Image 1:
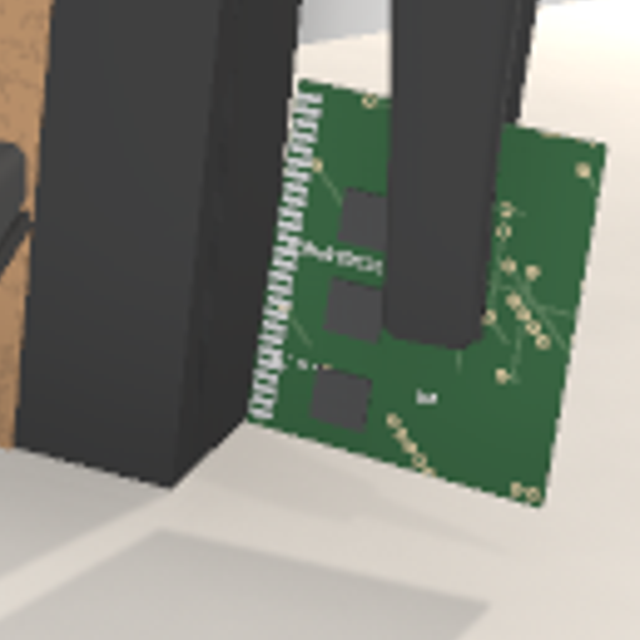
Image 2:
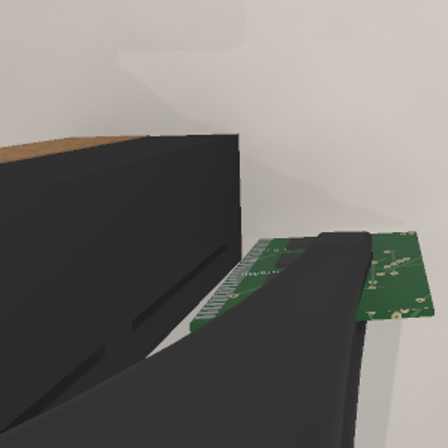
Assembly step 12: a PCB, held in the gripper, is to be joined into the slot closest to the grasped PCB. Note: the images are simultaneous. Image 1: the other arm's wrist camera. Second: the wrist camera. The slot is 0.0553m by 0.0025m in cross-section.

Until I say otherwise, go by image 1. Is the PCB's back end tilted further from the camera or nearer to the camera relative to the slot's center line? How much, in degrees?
Further, 1°
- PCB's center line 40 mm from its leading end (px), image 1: (533, 318)
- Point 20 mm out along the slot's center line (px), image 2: (276, 271)
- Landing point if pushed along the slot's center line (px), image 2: (190, 277)
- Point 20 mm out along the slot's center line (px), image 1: (338, 273)
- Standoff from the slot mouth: 9.6 mm
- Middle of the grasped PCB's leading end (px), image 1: (273, 251)
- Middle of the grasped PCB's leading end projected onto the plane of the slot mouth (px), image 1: (214, 239)
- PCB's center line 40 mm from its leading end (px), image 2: (399, 266)
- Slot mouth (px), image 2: (192, 275)
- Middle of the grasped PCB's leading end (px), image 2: (231, 275)
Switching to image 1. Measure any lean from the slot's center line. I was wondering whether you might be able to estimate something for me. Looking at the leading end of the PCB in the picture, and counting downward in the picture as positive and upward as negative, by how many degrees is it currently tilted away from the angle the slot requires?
-3°
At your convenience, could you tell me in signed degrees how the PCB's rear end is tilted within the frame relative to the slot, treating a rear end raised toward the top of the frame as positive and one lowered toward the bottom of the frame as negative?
-3°
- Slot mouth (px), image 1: (214, 247)
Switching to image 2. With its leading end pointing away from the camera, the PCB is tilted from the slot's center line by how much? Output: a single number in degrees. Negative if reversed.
-3
